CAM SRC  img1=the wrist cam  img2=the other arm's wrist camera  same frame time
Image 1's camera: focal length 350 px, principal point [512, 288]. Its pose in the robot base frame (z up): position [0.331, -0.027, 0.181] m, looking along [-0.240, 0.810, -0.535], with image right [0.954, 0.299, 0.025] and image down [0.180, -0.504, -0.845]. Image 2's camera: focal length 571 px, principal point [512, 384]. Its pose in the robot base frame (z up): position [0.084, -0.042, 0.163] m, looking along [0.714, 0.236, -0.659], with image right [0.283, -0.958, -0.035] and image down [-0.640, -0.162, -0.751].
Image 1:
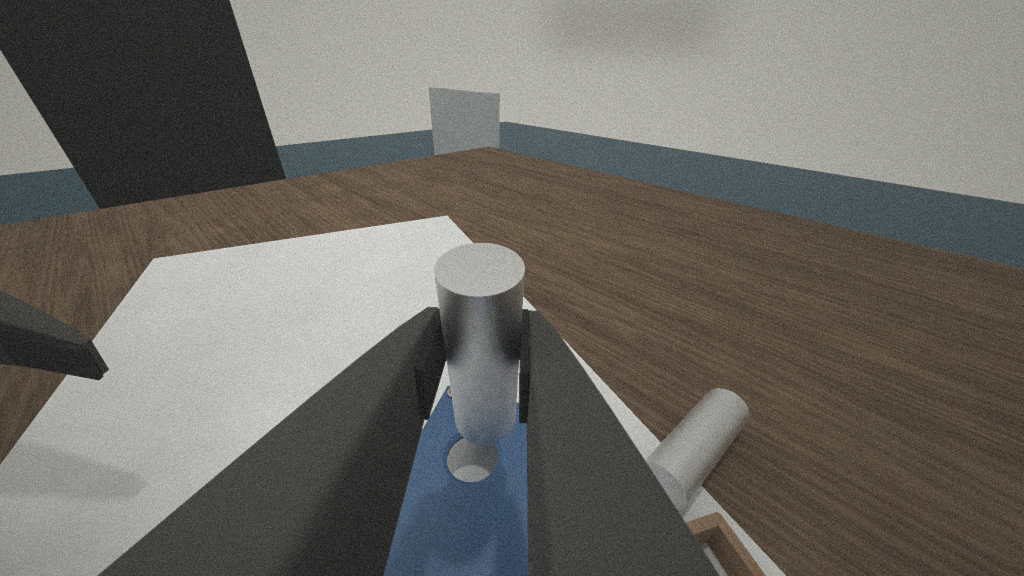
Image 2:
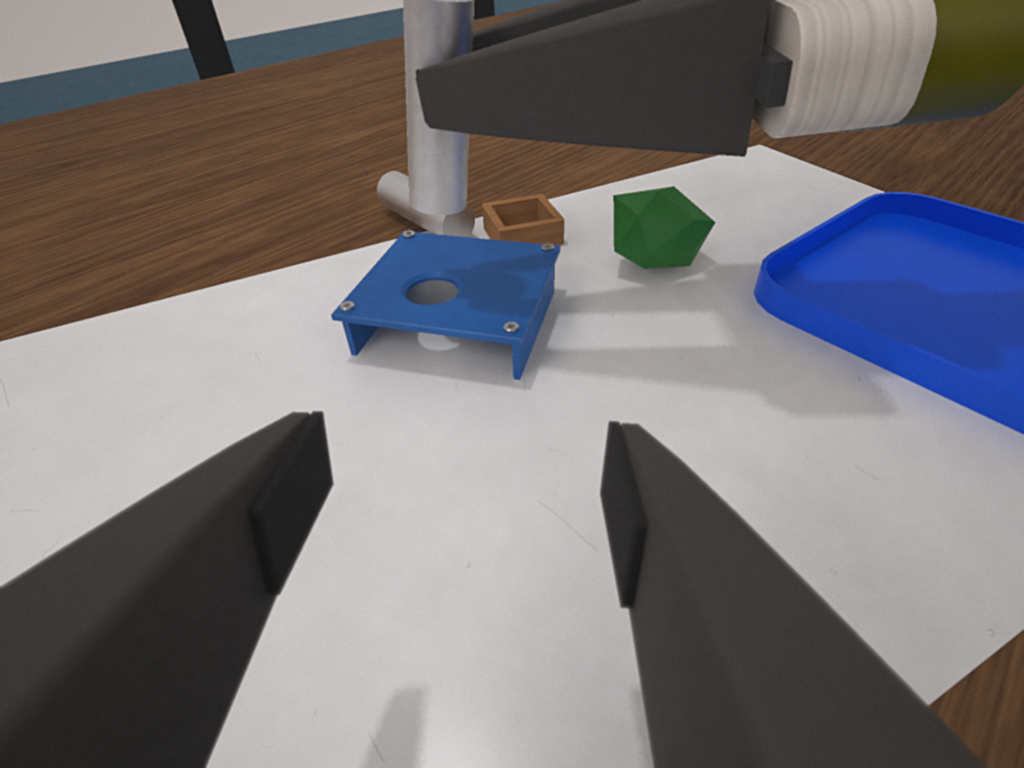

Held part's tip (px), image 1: [485, 415]
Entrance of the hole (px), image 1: [472, 454]
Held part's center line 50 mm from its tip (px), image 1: [482, 328]
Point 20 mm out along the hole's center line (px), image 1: [471, 427]
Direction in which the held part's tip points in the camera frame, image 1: [-0.03, 0.77, 0.63]
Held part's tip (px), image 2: [438, 202]
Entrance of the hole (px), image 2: [431, 287]
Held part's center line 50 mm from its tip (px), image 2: [438, 71]
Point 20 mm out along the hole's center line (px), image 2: [425, 248]
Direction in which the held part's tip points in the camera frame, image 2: [-0.09, 0.75, 0.65]
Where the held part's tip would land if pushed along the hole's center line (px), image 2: [447, 279]
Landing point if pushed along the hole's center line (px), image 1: [486, 468]
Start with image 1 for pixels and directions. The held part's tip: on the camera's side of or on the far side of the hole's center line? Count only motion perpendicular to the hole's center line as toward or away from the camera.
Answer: Camera's side
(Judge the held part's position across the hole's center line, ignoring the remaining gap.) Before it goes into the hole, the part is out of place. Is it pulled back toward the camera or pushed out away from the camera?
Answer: Pulled back
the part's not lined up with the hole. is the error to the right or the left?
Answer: to the right
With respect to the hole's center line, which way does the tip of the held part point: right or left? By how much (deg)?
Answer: Right, 0.7°
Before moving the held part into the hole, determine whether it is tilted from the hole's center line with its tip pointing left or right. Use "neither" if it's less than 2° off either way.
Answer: neither
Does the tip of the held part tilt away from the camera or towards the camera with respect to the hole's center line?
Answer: Away
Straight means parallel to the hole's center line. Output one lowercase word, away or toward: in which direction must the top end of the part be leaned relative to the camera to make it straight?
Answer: away
